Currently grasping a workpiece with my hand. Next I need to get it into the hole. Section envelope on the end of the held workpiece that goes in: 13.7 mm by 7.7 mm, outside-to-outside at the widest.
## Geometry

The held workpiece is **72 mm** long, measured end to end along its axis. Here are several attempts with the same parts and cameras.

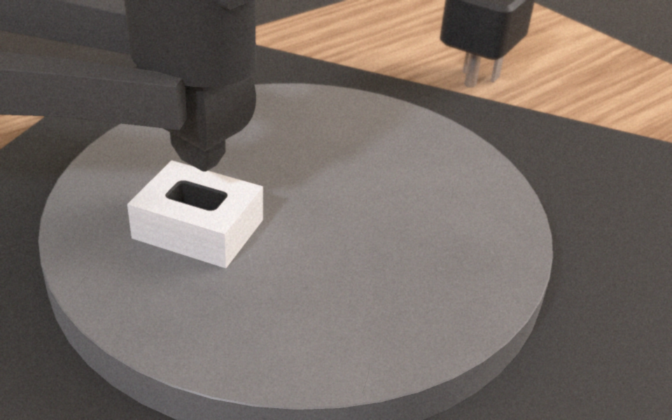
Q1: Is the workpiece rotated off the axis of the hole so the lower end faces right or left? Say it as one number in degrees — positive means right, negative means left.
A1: 0

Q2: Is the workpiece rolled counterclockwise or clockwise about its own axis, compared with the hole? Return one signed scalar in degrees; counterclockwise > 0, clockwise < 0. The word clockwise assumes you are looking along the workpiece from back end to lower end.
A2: -17

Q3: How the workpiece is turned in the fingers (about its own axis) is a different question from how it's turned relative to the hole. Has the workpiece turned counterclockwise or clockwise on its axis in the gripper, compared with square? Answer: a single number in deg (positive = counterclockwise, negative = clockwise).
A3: -27

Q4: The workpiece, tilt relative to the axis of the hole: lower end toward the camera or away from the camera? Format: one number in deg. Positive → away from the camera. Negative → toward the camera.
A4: 0
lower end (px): (199, 161)
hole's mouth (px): (196, 195)
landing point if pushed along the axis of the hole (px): (200, 191)

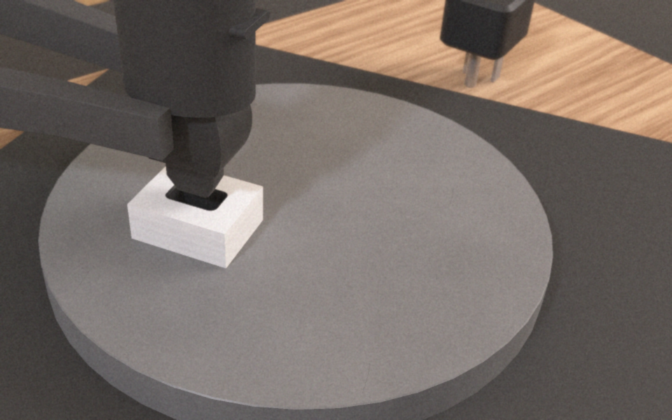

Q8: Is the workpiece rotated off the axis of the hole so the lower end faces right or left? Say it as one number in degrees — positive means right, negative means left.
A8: 0

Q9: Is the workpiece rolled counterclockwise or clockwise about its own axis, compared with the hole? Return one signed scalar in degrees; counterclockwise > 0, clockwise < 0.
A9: 0

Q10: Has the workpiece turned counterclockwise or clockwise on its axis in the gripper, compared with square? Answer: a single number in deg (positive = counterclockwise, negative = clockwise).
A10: 0

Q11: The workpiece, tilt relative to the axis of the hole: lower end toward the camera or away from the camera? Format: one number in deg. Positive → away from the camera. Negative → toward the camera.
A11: 0
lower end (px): (196, 188)
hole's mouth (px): (196, 195)
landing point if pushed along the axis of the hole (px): (196, 195)

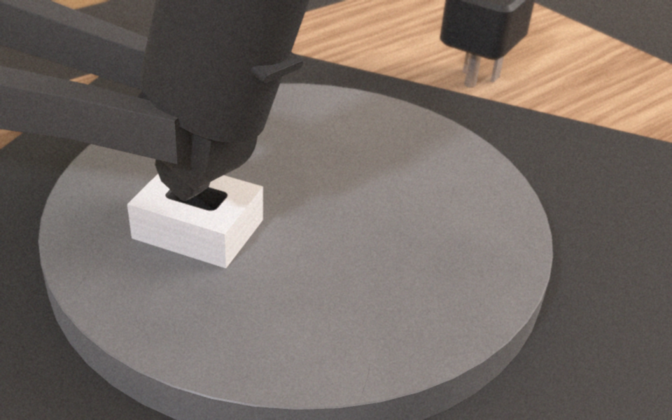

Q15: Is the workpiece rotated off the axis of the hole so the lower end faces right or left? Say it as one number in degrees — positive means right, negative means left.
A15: -14

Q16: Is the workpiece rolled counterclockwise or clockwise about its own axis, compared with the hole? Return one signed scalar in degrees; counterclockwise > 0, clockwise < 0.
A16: -17

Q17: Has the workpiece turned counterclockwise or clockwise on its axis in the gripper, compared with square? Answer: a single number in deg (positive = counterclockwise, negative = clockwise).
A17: -17

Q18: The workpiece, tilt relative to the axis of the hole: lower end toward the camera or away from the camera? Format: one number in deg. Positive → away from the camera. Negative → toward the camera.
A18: 9
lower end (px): (178, 187)
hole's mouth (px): (196, 195)
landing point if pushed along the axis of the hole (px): (180, 205)

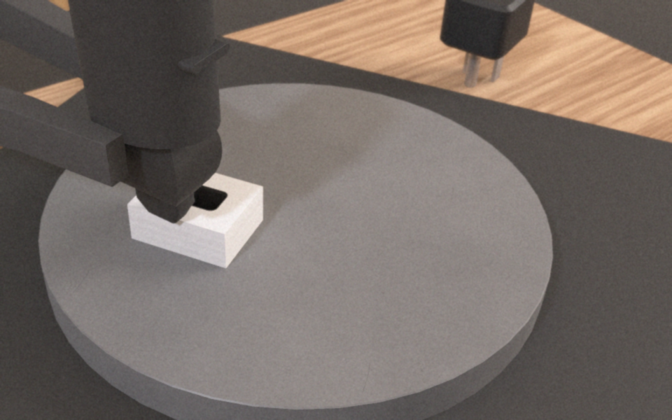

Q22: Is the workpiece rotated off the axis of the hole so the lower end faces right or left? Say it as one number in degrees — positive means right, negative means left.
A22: 1

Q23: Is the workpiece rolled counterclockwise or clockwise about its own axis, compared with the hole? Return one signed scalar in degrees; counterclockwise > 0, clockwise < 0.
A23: -10

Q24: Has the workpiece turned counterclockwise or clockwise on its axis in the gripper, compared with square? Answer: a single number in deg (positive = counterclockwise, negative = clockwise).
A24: 0

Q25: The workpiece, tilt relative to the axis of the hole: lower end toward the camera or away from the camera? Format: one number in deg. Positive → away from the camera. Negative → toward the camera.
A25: 2
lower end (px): (167, 212)
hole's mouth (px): (196, 195)
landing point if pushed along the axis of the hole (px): (167, 213)

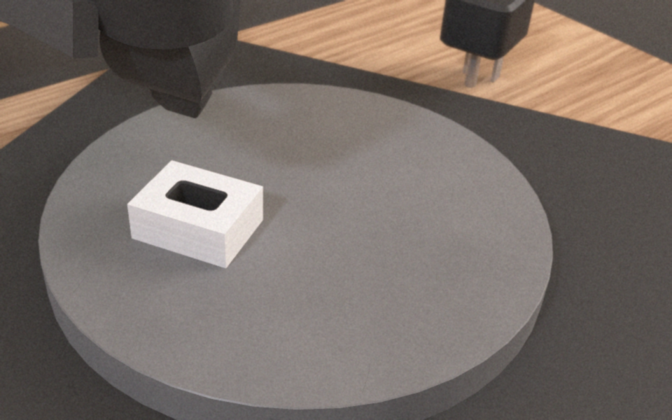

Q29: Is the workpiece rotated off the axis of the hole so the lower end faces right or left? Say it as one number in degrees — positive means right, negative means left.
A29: 7

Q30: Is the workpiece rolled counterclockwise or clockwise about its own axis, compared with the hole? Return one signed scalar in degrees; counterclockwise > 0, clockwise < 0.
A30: -1

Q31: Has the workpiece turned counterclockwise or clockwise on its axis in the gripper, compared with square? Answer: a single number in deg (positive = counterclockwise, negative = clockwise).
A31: 31

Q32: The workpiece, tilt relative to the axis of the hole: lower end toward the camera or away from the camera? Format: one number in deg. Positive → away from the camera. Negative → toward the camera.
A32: 14
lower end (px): (185, 107)
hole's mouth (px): (196, 195)
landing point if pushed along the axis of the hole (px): (191, 193)

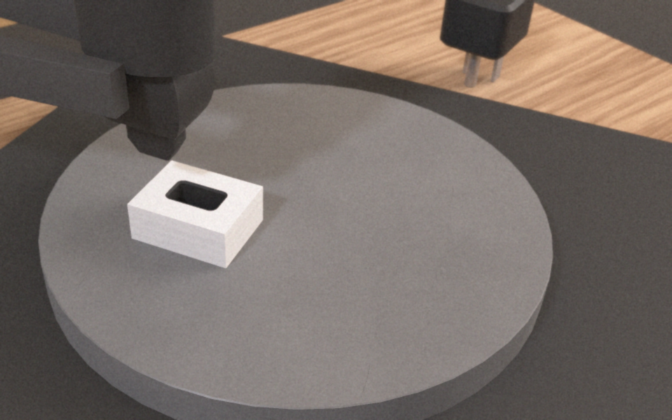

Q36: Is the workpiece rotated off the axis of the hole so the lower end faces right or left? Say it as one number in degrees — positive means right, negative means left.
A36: 0

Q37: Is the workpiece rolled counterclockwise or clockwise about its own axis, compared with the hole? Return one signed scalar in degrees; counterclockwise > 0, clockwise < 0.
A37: -1

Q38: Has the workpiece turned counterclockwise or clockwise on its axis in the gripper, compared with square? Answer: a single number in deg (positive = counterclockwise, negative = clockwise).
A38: 0

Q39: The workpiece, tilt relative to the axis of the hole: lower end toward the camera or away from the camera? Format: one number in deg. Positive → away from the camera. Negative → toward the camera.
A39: 2
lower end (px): (158, 151)
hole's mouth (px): (196, 195)
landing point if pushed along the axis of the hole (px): (161, 188)

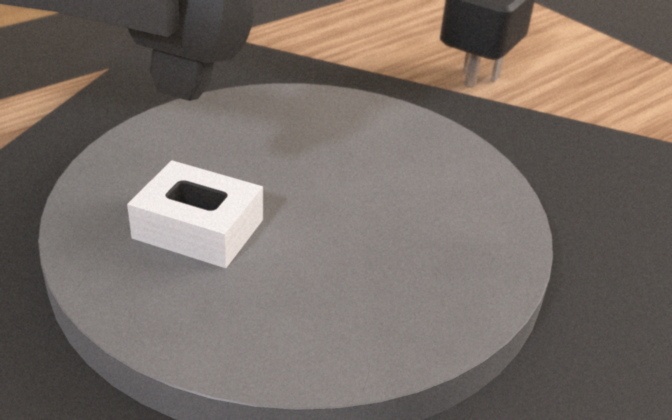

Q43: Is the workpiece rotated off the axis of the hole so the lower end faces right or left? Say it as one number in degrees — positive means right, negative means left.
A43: -12

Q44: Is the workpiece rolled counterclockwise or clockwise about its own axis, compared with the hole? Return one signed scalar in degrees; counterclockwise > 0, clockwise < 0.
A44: 0

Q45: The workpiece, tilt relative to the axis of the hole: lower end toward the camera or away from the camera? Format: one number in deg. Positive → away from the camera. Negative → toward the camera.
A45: -18
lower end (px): (177, 95)
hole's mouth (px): (196, 195)
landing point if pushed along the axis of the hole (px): (184, 191)

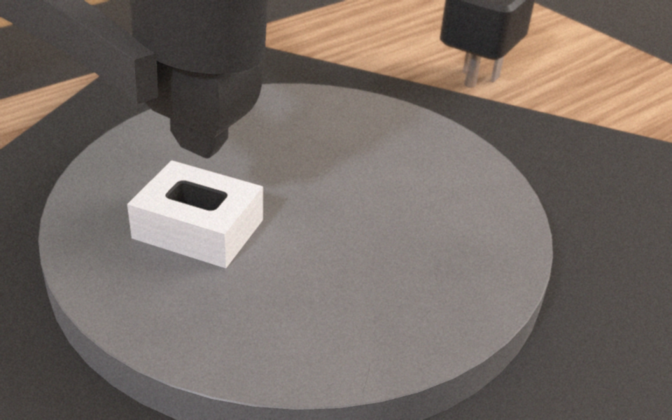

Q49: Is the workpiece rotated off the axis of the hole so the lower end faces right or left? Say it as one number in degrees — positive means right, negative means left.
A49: -2

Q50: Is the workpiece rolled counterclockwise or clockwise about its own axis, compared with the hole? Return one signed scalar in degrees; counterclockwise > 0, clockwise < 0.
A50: -9

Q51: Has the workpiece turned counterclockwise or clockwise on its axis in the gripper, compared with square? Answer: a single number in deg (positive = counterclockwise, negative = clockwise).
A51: 17

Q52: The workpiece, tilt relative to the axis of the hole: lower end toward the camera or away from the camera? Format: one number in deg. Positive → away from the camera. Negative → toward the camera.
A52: 2
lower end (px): (199, 148)
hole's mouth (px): (196, 195)
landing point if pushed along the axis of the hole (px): (201, 192)
